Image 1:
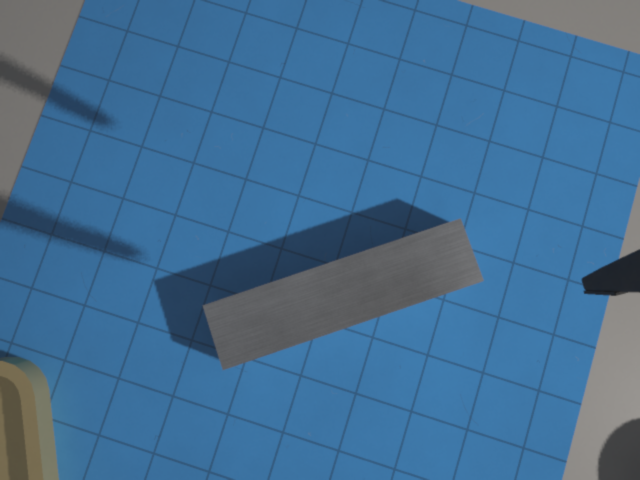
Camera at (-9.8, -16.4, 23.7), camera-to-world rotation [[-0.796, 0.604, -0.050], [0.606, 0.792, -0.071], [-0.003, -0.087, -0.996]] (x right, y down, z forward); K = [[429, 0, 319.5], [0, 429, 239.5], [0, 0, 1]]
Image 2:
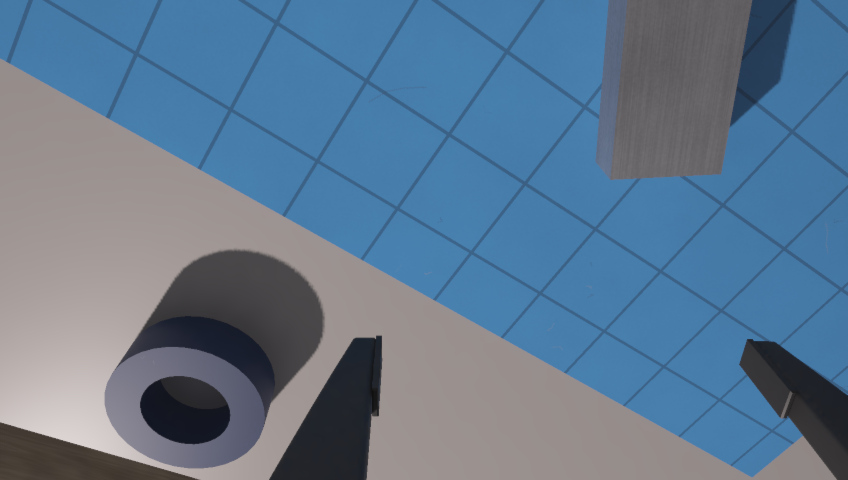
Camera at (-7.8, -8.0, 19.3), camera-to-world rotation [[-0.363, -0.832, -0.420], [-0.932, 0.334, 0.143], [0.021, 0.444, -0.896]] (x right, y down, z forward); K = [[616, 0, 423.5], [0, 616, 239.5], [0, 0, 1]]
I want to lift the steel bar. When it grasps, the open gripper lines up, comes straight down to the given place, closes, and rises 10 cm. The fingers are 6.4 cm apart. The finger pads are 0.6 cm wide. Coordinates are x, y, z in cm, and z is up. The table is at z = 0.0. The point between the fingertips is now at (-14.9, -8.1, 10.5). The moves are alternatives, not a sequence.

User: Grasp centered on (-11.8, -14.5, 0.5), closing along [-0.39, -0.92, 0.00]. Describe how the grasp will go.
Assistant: It's held firmly, and lifts cleanly.

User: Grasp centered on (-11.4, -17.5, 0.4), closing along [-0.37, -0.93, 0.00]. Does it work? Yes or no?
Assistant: No

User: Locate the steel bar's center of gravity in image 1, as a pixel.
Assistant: (342, 292)

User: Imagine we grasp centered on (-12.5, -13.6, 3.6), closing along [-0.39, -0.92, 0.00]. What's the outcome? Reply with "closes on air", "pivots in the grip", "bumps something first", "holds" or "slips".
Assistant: closes on air

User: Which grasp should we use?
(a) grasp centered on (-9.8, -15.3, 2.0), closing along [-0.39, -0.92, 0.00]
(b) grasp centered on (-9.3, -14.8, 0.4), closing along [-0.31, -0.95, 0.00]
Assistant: (b)

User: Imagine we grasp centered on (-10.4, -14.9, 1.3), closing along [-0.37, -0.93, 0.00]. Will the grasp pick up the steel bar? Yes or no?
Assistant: Yes

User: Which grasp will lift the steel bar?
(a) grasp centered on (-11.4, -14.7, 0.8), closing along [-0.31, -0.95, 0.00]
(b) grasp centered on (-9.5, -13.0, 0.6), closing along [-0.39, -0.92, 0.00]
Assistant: (a)
